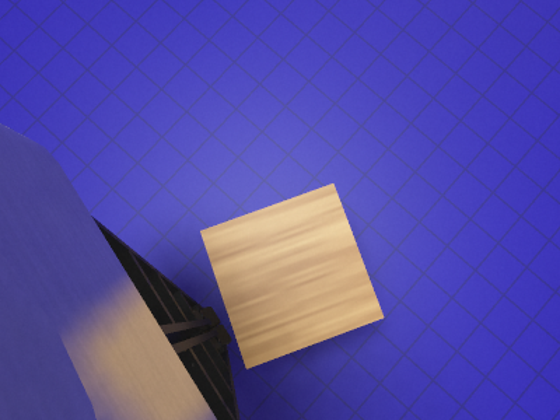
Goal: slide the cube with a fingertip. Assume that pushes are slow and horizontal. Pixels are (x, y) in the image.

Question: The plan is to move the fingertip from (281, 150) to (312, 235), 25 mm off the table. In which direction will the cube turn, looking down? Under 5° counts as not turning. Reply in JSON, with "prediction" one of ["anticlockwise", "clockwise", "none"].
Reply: {"prediction": "clockwise"}
